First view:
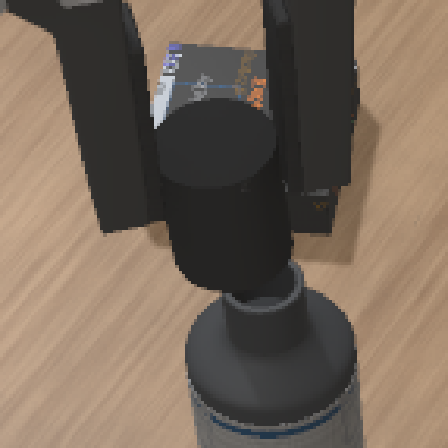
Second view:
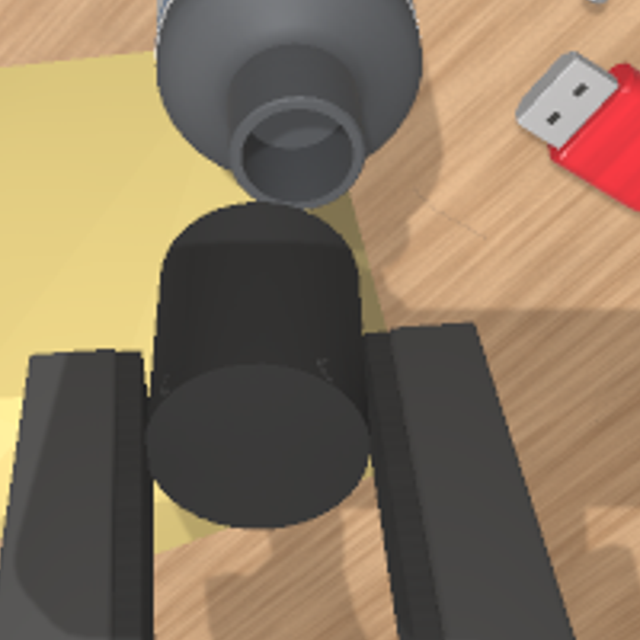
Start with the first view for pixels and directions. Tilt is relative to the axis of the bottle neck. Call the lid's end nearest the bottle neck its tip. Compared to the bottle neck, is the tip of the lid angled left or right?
Right.
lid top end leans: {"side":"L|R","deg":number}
{"side":"L","deg":2.4}
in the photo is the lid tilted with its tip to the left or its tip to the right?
right
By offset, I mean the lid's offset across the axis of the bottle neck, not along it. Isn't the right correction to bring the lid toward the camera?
No
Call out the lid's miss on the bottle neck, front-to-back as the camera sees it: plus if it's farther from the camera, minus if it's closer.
-5.4 mm
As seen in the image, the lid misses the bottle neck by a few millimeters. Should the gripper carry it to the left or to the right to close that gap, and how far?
To the right, 3.9 mm
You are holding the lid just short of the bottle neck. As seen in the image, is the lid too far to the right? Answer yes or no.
No
